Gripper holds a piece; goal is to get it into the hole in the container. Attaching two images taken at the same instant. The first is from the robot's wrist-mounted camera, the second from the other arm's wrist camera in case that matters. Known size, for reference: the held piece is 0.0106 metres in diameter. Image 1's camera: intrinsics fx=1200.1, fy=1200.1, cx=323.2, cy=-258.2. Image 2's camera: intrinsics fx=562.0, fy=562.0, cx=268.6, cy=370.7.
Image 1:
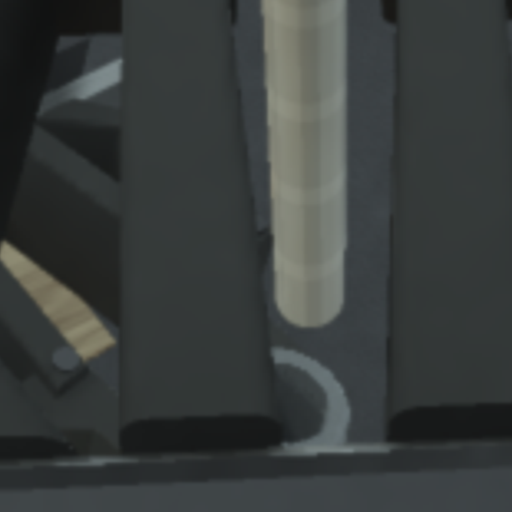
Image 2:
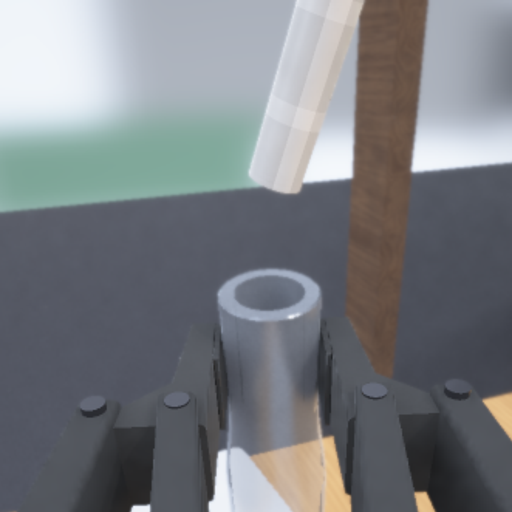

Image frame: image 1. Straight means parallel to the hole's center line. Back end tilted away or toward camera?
toward
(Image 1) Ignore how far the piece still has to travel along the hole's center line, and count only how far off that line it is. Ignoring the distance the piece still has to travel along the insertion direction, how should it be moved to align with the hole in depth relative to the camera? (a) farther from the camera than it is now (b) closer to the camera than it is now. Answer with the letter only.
a
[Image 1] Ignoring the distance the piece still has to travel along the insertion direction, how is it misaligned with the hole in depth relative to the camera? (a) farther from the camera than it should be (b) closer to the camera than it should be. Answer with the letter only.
b
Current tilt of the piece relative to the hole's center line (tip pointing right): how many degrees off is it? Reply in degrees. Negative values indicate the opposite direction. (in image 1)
9
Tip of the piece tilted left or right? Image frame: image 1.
Right
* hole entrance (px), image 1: (282, 401)
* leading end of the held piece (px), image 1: (310, 295)
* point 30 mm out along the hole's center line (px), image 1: (317, 252)
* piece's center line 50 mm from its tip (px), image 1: (305, 70)
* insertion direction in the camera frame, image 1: [-0.20, 0.94, 0.29]
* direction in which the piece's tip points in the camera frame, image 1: [0.01, 0.85, 0.53]
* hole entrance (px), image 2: (269, 292)
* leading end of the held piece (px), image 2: (274, 181)
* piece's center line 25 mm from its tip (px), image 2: (317, 41)
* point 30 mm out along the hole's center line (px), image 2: (263, 151)
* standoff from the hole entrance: 24 mm
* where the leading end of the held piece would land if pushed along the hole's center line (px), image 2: (277, 288)
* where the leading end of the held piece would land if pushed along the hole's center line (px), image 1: (281, 413)
